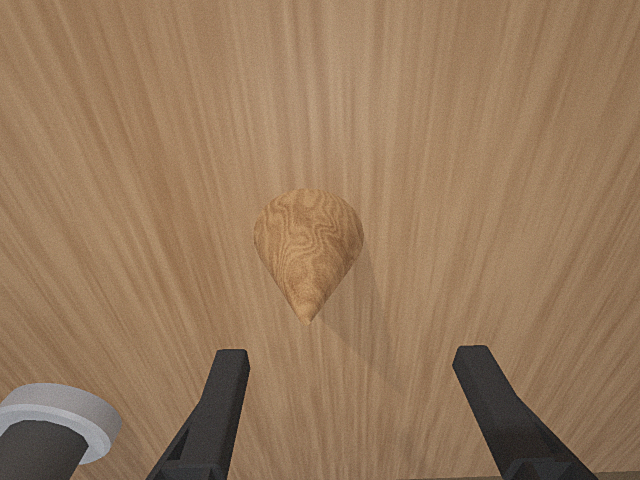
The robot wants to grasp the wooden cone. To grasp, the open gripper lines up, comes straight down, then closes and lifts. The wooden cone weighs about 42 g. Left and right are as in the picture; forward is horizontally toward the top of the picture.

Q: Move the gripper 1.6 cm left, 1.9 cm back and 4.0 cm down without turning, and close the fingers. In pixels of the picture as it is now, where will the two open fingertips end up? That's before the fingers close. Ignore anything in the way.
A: [236, 311] and [376, 309]

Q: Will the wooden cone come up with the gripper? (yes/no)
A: no

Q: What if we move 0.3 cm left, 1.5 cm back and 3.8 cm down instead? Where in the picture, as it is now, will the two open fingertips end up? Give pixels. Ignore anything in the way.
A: [262, 309] and [405, 307]

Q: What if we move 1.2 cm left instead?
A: [210, 359] and [415, 356]

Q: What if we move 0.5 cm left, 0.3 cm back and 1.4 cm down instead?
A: [243, 330] and [422, 327]

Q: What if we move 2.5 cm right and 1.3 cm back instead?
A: [327, 383] and [517, 380]
